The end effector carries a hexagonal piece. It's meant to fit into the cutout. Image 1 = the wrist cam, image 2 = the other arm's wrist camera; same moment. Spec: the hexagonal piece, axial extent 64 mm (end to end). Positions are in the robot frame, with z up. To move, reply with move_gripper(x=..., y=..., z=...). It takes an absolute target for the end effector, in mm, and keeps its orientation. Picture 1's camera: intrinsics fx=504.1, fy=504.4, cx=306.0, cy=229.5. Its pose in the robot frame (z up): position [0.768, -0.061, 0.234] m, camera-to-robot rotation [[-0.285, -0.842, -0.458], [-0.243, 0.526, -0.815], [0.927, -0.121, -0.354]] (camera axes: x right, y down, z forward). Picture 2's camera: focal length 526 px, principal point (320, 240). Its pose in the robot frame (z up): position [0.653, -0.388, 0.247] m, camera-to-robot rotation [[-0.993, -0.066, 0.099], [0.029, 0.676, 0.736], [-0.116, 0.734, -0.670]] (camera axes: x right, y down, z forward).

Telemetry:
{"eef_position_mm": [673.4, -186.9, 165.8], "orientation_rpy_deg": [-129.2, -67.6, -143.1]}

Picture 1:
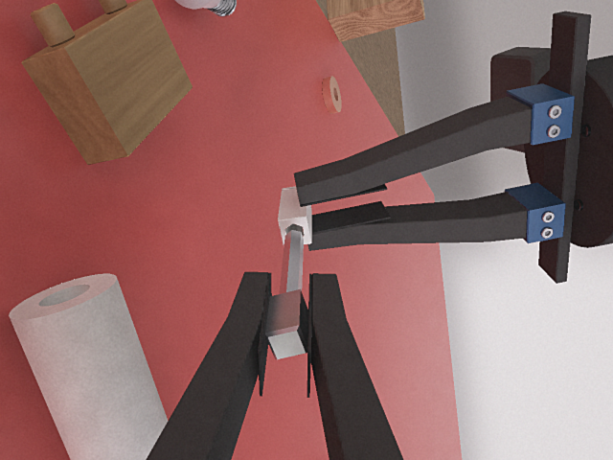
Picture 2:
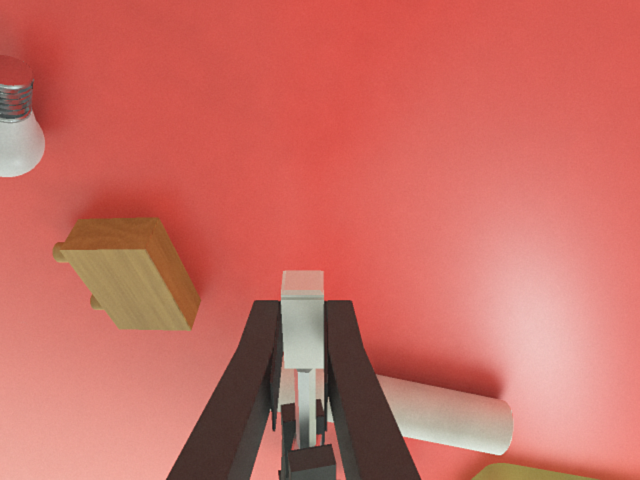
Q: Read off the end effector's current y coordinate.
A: -186.9
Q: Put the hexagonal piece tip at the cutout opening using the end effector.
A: move_gripper(x=673.4, y=-191.2, z=164.7)
